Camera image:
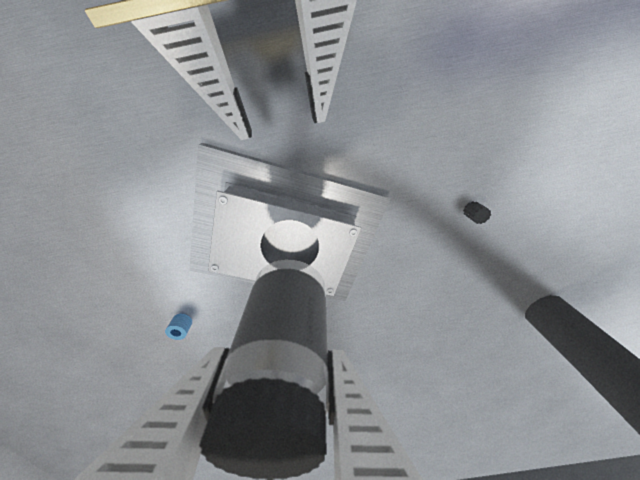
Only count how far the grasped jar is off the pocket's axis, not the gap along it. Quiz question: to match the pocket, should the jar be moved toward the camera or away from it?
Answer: Away from it

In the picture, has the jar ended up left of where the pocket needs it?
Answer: No

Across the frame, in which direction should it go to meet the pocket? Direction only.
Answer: left

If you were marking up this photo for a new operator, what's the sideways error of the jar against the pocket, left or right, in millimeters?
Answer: Right, 2.7 mm

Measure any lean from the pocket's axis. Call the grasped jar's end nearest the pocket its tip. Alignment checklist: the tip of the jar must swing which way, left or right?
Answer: left

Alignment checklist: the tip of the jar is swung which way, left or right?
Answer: right
